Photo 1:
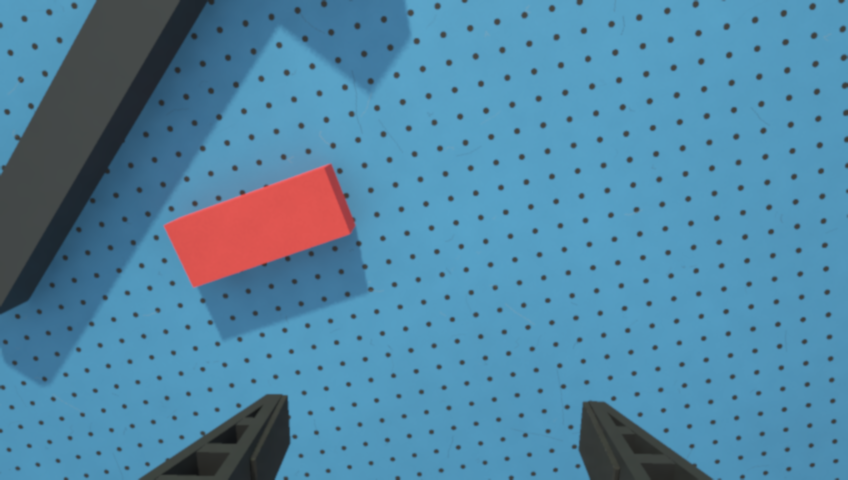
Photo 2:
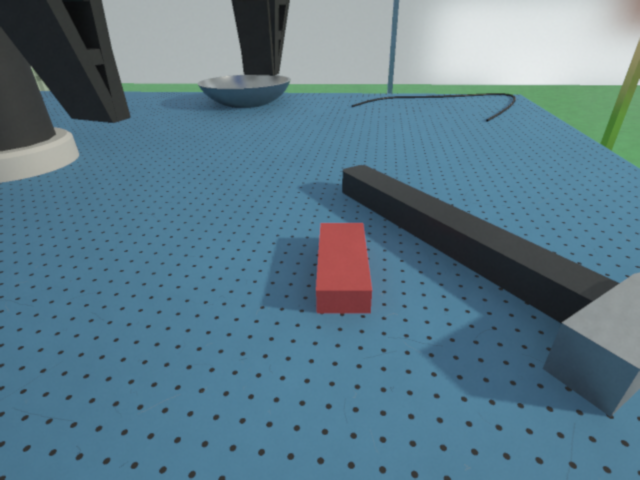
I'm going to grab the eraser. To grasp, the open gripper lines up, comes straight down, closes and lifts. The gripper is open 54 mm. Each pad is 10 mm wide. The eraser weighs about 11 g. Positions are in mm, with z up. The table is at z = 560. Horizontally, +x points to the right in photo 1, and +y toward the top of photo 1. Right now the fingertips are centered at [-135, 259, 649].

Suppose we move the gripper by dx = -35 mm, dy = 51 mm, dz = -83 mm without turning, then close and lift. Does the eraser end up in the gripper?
No

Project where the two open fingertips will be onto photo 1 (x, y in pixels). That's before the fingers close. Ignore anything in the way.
[235, 120] and [409, 122]

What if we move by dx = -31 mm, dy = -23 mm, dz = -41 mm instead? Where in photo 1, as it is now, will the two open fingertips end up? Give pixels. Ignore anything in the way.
[220, 406] and [420, 410]

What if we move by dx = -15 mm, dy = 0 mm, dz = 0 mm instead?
[207, 417] and [496, 424]

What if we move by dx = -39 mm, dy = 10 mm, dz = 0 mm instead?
[75, 369] and [367, 375]

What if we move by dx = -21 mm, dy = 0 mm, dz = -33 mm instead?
[238, 342] and [459, 346]

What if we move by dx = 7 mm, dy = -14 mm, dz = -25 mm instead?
[349, 411] and [578, 416]
